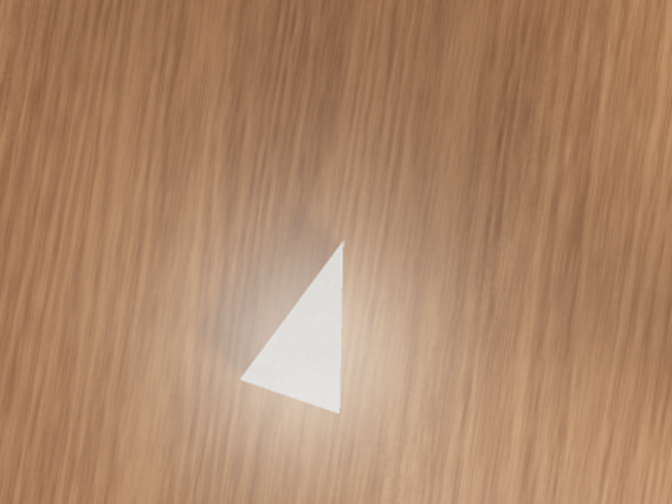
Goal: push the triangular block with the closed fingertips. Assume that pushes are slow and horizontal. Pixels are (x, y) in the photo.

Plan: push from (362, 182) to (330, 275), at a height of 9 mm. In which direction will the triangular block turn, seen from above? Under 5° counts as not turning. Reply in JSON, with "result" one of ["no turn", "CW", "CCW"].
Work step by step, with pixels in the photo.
In the photo, it goes mostly down.
The center of mass is at (307, 345).
The push's line passes through the center of mass.
Pushing down, through the center of mass, slides it with almost no turn.
Answer: {"result": "no turn"}
